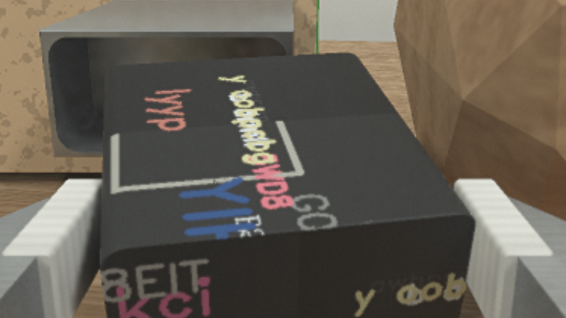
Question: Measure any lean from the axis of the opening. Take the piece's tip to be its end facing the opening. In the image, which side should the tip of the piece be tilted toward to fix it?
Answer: Right
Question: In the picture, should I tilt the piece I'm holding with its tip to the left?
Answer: No
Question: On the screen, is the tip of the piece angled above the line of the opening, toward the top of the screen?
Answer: Yes
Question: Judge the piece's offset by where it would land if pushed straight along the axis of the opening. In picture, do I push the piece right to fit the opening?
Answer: No
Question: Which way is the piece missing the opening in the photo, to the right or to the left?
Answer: It's missing it to the right.
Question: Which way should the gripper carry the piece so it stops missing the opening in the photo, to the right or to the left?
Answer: It should carry it to the left.
